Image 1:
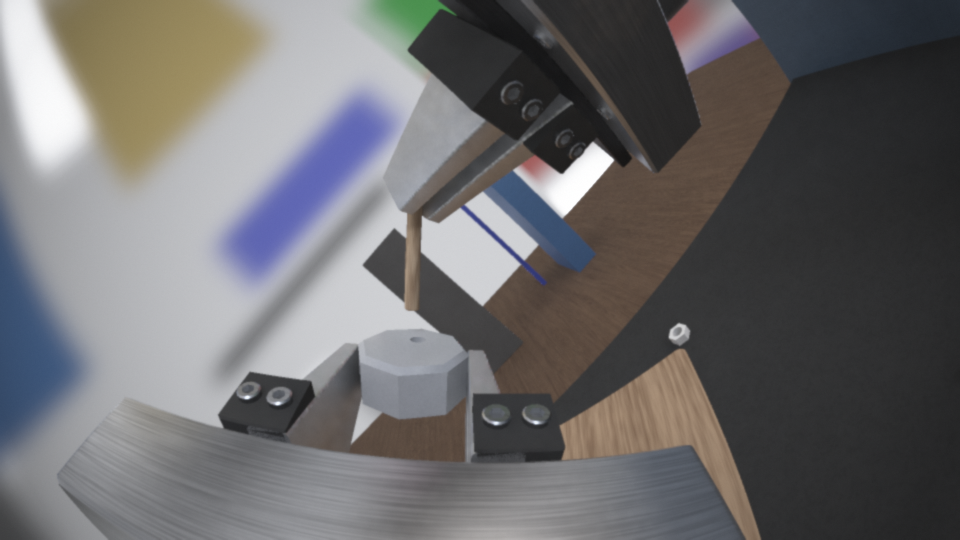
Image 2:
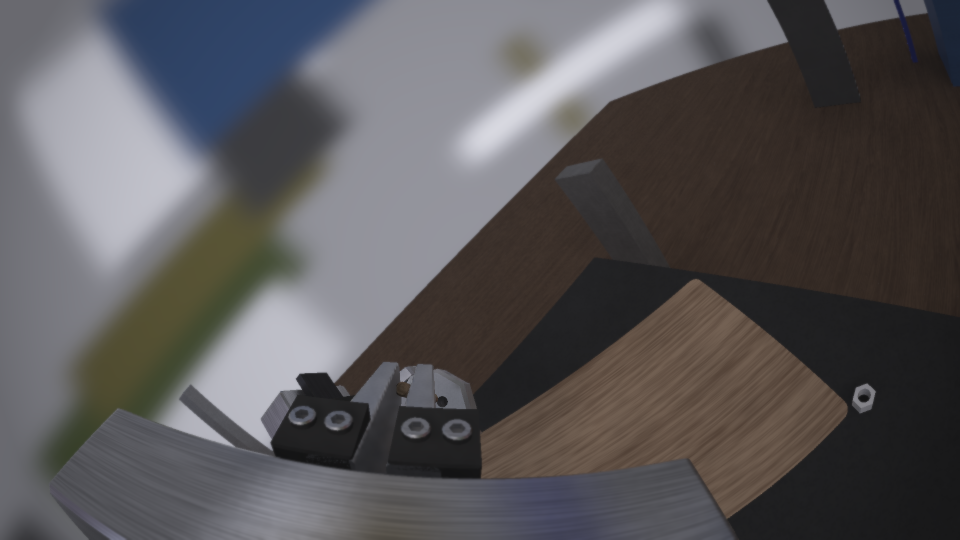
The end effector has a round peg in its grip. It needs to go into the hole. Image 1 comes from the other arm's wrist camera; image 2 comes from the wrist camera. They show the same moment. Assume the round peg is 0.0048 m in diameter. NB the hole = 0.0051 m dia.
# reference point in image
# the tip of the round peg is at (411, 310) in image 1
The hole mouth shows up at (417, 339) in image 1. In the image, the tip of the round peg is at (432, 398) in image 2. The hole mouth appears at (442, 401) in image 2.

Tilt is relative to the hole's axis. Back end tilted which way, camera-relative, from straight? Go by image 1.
Away from the camera.

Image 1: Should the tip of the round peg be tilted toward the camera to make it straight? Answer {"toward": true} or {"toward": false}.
{"toward": false}

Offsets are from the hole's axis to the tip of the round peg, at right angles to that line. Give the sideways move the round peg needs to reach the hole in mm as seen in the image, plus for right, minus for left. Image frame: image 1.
+2.0 mm

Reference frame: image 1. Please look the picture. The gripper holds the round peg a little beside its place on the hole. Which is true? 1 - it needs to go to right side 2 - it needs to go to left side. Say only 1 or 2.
1
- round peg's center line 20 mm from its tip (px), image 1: (413, 247)
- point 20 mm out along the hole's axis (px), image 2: (428, 402)
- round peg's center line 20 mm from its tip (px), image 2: (420, 395)
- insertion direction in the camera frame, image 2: [0.16, 0.33, 0.93]
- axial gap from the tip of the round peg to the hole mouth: 10.0 mm
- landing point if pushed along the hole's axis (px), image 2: (439, 398)
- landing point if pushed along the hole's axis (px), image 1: (411, 339)
